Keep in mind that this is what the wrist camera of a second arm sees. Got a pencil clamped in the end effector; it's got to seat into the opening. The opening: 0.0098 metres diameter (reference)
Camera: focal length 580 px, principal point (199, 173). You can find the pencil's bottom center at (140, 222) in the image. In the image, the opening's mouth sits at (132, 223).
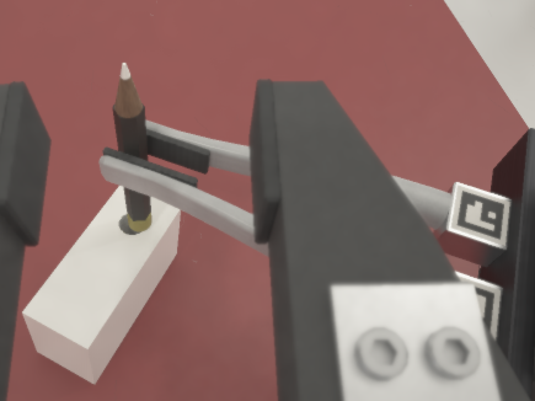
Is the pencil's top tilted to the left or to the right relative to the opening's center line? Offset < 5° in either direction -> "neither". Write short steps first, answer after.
Bottom at (140, 222)
50 mm back along its center line: (132, 148)
If it were straight, that would be at (140, 134)
The difference has a component of 7.5 px to the left
At about 3.27 px/mm, that's 7.5 / 3.27 = 2.3 mm
Its top leans asin(2.3 / 50) = 3° that way, so its bottom points to the right
Answer: neither
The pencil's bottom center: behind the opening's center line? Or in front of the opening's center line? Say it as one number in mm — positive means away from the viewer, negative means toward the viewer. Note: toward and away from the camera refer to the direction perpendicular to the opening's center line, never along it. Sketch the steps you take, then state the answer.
Bottom at (140, 222), opening at (132, 223)
Gap along the axis ≈ 1.3 mm
Pushed straight in, it lands at (140, 224)
Its miss has a component of 1.0 px toward the viewer
Scale that way ≈ 2.23 px/mm
Offset = 1.0 / 2.23 = 0.4 mm
Answer: -0.4
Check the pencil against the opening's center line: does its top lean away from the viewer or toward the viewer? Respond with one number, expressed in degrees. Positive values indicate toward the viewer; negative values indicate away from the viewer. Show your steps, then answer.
If it were straight, the pencil would be seen about 33° from end-on
It's seen about 27° from end-on
Its top leans 33 - 27 = 6° toward the viewer, so its bottom points away from the viewer
Answer: +6
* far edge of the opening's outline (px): (132, 212)
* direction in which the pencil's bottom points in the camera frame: [-0.04, 0.52, 0.85]
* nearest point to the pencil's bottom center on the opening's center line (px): (132, 221)
